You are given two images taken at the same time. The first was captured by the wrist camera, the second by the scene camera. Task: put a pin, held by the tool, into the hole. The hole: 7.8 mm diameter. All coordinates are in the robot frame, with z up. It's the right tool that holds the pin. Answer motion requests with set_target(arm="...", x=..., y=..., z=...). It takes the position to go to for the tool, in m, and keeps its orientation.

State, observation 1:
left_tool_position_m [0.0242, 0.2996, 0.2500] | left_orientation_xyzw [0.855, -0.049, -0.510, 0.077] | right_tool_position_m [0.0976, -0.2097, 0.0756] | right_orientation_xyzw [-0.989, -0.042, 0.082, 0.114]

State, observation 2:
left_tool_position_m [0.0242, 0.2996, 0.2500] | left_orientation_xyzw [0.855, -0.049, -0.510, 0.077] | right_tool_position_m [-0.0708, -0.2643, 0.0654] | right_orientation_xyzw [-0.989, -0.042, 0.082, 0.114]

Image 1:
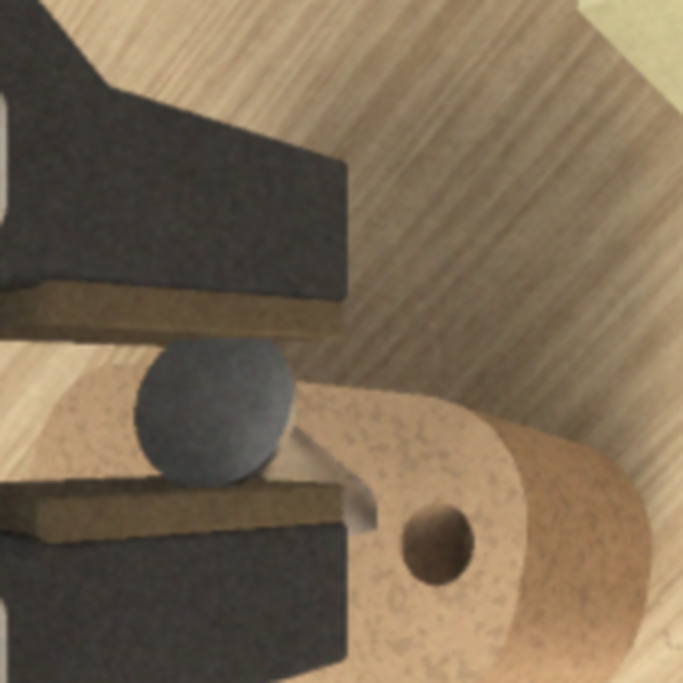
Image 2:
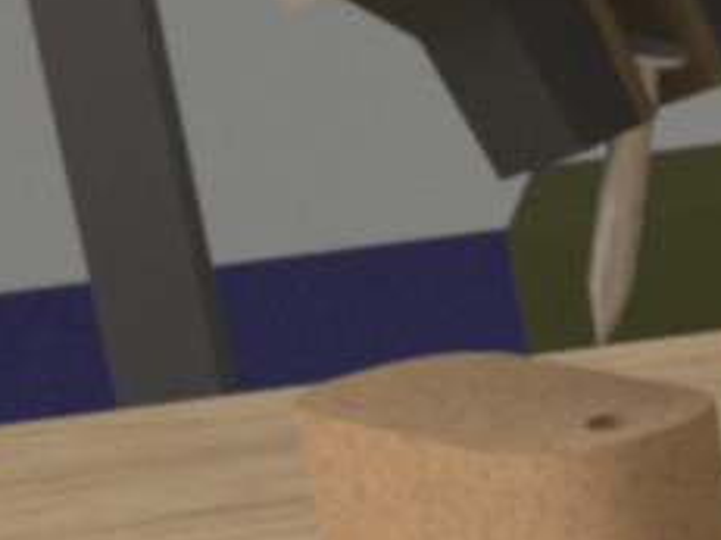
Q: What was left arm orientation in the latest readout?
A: [0.855, -0.049, -0.510, 0.077]
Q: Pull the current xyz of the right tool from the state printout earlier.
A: [-0.0708, -0.2643, 0.0654]
